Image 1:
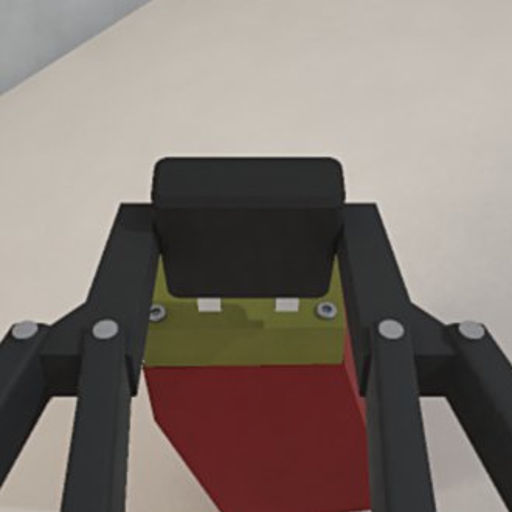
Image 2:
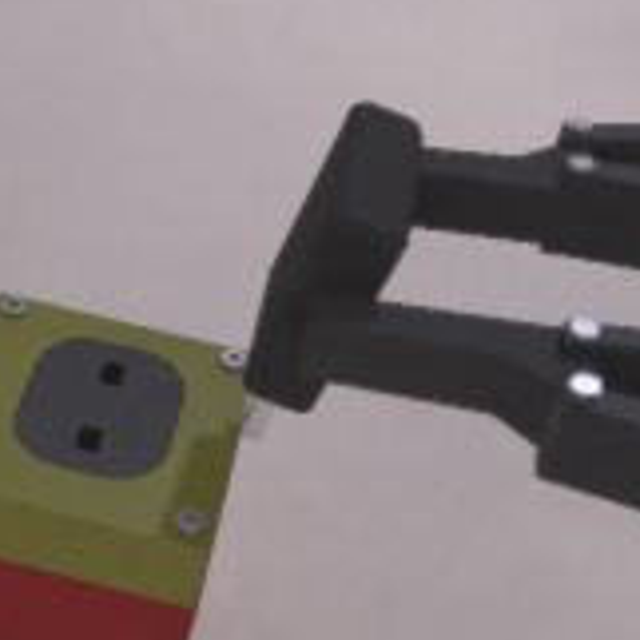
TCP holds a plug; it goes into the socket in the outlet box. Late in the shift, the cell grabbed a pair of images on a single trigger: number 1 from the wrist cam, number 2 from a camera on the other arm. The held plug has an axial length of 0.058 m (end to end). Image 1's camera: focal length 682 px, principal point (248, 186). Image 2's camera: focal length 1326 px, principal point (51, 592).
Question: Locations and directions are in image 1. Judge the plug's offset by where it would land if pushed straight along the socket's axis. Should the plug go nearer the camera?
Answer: No
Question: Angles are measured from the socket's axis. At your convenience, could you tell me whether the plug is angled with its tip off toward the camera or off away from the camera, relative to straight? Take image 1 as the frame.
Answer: Away
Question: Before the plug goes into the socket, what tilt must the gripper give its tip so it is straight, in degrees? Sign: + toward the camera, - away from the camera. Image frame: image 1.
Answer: +9.9°
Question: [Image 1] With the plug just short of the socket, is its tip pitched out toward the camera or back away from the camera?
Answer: Back away from the camera
